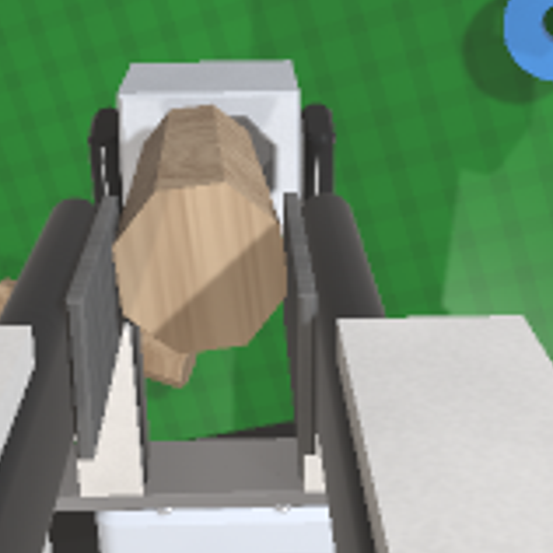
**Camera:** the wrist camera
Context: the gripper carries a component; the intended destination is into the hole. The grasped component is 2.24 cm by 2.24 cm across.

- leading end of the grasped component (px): (198,158)
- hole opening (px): (223,168)
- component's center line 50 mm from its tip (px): (199,202)
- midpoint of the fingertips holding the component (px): (202,259)
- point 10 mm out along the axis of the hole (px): (223,181)
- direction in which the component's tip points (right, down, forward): [-0.04, -0.24, 0.97]
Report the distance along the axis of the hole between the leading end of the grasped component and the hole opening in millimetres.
Unclear at this size: about 0 to 15 mm. A closer look would help.
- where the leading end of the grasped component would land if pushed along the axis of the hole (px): (199,149)
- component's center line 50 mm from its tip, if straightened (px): (190,231)
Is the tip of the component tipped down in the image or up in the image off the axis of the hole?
down
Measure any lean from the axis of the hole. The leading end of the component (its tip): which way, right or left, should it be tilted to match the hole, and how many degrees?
Right, 2°
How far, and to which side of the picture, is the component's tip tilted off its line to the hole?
2° to the left
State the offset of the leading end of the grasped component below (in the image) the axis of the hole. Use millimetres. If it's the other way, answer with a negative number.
-4.5
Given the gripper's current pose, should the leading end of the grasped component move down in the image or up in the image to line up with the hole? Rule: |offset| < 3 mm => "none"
down
